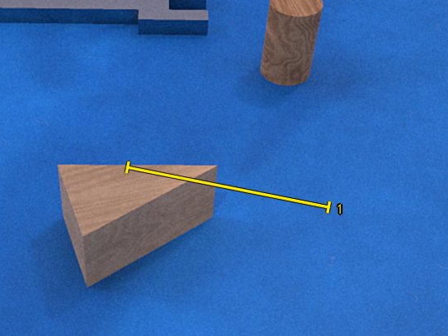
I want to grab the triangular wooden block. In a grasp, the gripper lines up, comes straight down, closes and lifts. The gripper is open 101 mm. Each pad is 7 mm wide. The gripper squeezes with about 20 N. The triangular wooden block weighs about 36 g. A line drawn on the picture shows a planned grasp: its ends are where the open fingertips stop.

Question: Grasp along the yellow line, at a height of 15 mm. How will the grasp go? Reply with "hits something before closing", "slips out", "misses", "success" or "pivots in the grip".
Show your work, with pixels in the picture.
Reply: Open fingertips: (127, 167) and (328, 207)
Way in: clear.
Between the pads: nothing. They close 5 mm to the side of it.
Answer: misses
